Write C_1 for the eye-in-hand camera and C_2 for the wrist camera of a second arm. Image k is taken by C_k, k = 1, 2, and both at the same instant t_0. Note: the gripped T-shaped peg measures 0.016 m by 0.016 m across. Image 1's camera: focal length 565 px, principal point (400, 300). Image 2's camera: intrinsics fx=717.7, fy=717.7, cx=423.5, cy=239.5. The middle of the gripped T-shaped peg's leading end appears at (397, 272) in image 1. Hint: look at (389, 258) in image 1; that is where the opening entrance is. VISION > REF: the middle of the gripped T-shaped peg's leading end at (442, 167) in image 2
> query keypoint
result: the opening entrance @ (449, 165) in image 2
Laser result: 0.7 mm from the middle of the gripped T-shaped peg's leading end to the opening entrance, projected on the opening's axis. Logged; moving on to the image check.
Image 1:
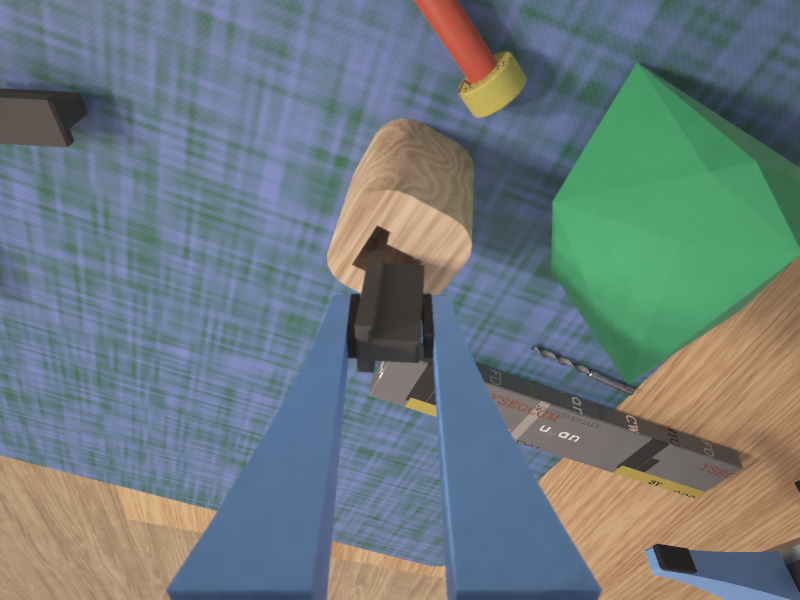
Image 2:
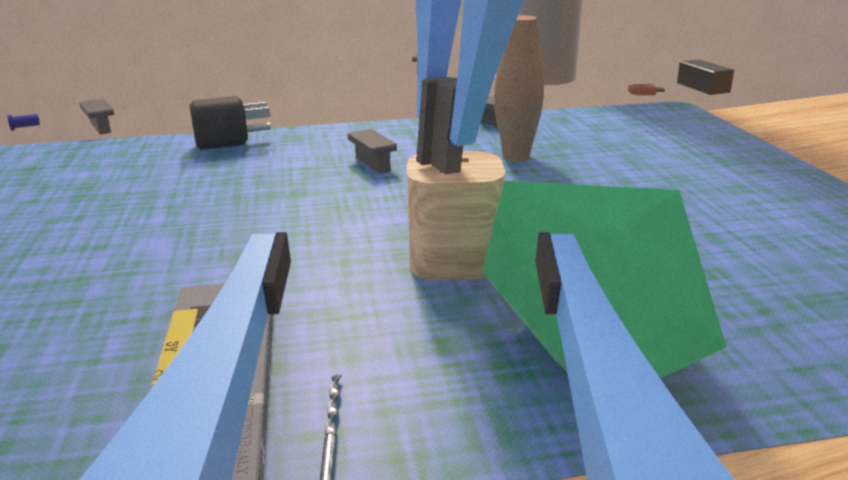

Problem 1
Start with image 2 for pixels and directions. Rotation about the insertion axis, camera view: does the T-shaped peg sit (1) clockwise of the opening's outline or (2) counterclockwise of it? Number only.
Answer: 2

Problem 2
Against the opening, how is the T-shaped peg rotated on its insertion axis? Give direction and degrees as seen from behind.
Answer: Anticlockwise 29°

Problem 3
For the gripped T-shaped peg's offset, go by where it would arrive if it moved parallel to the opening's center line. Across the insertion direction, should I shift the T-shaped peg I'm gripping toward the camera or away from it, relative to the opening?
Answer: I should shift it away from the camera.

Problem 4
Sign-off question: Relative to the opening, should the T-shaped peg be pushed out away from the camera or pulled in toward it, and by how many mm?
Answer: Out away from the camera, 4.4 mm

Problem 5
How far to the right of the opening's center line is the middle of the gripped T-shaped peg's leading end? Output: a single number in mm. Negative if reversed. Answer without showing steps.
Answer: -2.8

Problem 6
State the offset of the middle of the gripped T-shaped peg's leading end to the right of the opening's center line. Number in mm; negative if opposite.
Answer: -2.8

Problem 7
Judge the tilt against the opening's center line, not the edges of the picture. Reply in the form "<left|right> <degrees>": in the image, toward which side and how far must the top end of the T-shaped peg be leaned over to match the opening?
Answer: left 5

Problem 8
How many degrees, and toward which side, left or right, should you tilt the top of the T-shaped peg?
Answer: 5 degrees, left

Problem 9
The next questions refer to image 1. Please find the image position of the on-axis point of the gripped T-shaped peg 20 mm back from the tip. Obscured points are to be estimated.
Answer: (392, 315)

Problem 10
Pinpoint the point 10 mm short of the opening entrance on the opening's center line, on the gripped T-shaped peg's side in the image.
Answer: (385, 280)

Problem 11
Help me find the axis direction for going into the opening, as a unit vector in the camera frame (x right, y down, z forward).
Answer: [0.11, -0.68, 0.73]

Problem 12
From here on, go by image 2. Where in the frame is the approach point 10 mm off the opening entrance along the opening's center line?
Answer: (449, 142)

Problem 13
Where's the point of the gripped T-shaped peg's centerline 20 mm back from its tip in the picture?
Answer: (446, 119)

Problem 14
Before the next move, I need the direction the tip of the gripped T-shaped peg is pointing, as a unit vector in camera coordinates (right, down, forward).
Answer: [-0.08, 0.90, 0.43]

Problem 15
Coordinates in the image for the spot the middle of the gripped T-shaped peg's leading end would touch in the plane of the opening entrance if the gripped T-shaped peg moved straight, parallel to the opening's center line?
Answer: (442, 169)

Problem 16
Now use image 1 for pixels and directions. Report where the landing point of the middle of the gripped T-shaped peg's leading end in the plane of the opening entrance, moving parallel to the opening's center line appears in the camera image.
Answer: (397, 271)
